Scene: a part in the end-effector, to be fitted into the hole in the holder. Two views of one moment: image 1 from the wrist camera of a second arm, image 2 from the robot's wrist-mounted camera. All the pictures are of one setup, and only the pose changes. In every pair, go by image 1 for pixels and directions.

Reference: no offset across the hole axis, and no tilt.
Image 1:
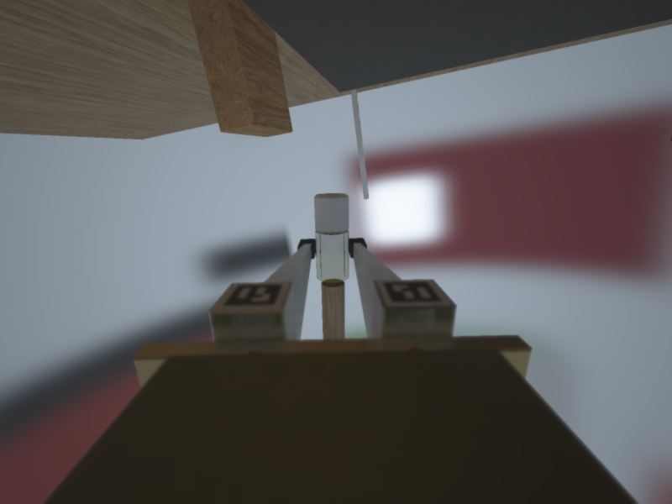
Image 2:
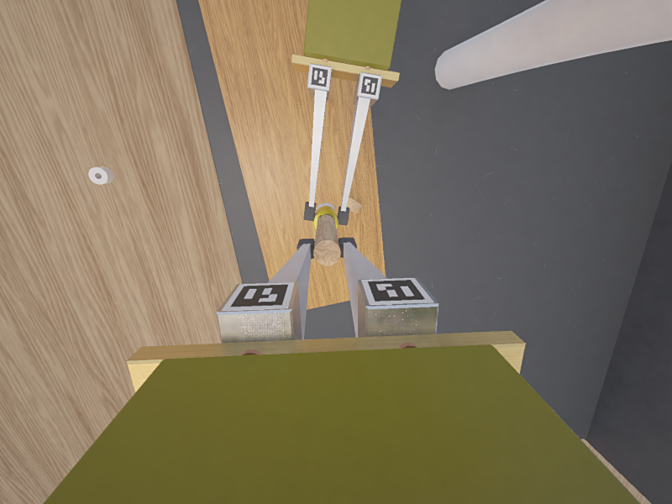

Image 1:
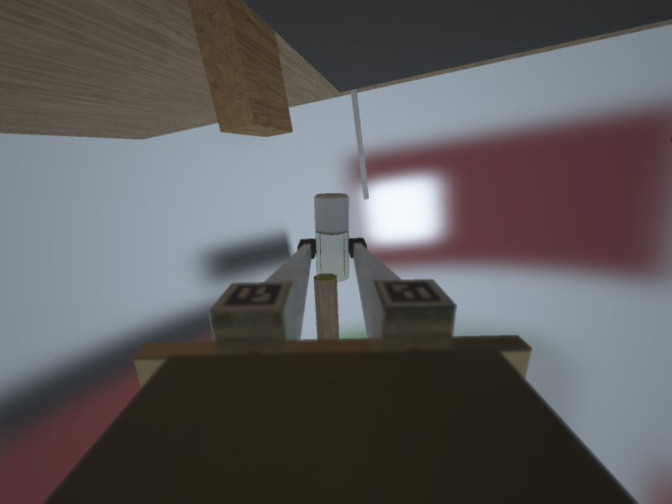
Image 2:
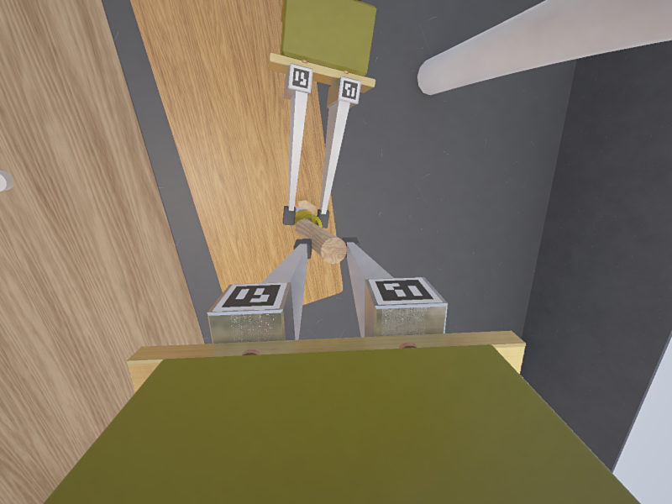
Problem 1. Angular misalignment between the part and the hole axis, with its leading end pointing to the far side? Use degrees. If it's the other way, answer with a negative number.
+3
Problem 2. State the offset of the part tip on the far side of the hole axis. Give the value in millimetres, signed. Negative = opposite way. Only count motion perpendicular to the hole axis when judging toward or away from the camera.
+1.8
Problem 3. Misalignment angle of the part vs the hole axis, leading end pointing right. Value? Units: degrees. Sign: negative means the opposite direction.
-1
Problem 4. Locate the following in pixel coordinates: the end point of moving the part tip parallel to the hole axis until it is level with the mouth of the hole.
[325, 275]
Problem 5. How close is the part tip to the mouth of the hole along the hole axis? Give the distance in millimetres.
0.6 mm

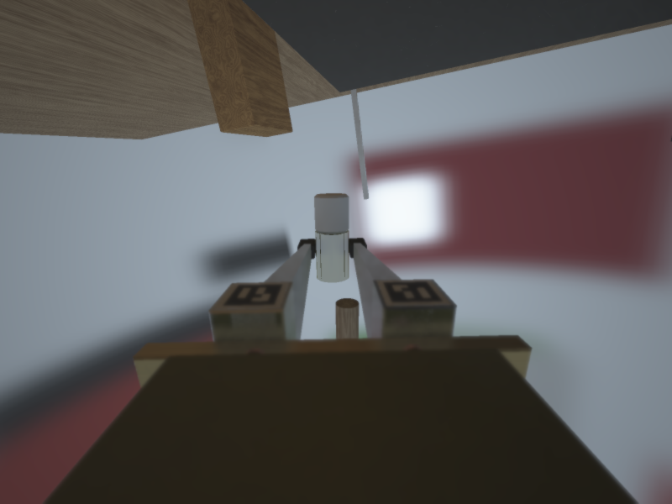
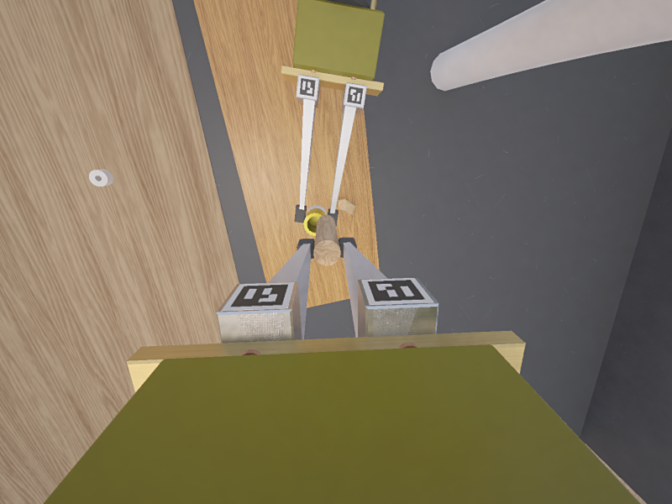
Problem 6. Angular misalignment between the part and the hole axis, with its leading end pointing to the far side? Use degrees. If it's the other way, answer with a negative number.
0
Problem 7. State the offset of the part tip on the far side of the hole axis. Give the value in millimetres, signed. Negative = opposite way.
-5.3
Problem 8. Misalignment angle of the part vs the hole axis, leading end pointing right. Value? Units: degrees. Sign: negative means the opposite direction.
0
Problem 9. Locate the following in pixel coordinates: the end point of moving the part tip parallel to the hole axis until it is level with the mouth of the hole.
[347, 279]
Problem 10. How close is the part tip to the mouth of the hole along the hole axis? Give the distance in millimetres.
16.9 mm

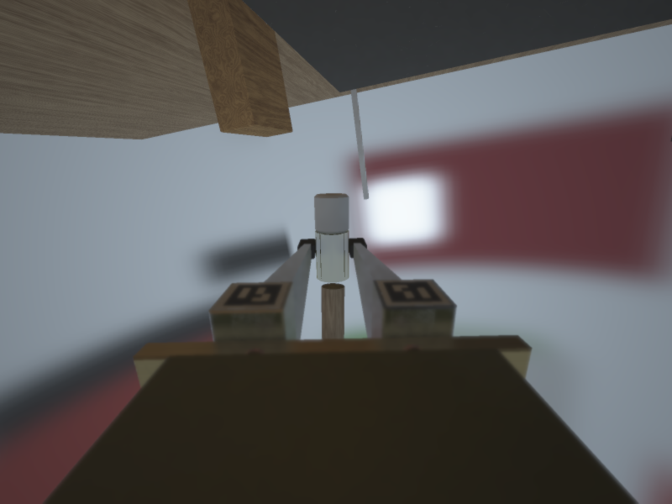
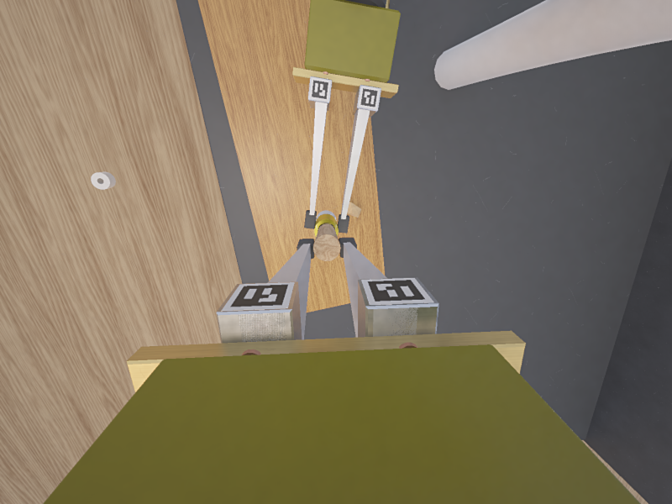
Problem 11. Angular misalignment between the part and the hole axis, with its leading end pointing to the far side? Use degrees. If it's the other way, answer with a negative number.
+7
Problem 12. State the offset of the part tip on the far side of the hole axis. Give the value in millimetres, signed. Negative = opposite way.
-0.1
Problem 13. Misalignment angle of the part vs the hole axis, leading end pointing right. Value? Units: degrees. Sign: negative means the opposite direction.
+1
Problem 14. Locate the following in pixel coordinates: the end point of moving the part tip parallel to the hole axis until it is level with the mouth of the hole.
[332, 276]
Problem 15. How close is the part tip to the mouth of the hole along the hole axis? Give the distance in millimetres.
6.8 mm

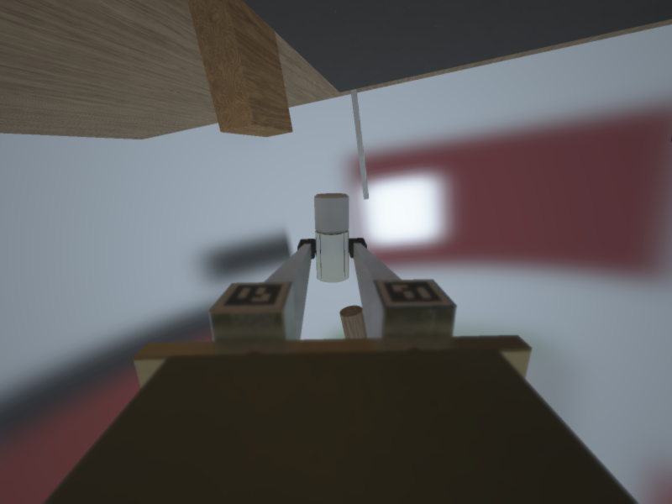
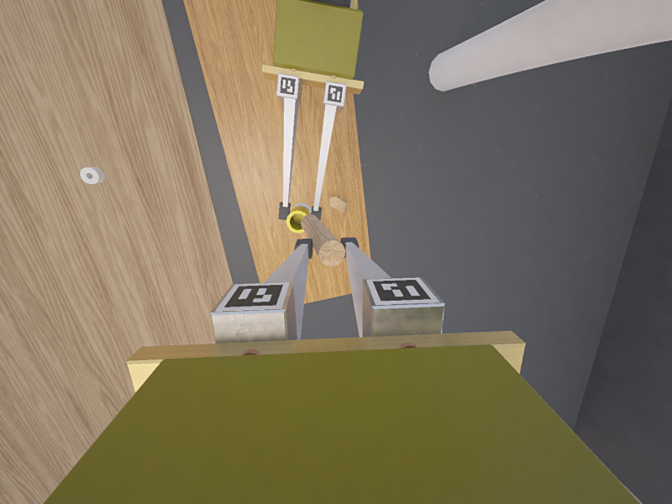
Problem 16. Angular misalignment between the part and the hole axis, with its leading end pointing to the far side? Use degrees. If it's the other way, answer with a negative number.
+1
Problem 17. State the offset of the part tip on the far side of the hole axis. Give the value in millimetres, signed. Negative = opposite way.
-4.7
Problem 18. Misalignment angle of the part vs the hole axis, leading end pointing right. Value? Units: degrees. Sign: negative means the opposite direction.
-11
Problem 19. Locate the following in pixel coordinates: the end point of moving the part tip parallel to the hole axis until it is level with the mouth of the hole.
[350, 279]
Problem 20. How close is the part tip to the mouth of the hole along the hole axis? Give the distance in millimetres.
23.0 mm

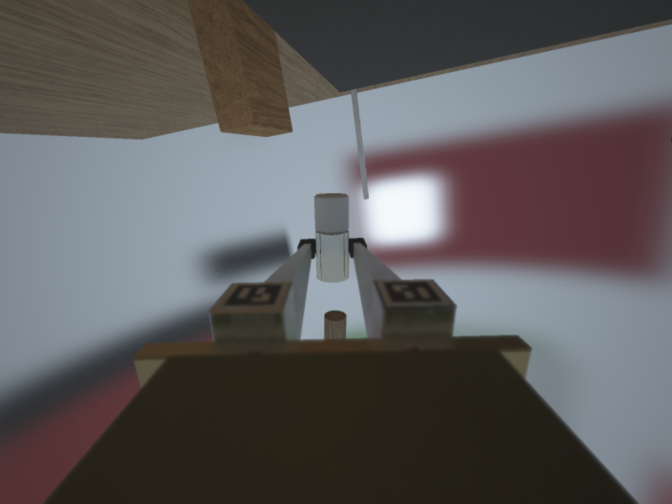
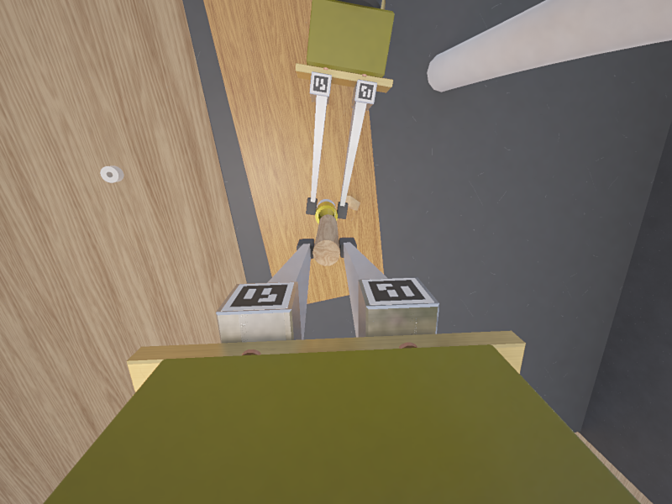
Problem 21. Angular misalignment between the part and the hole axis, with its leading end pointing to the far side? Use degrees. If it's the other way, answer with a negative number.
0
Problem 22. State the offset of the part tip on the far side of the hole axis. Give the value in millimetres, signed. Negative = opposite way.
+1.1
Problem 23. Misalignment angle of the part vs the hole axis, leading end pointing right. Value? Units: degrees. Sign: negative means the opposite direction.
+1
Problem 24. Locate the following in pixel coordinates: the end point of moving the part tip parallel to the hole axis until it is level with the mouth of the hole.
[334, 276]
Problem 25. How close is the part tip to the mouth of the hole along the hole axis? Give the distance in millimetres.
29.5 mm
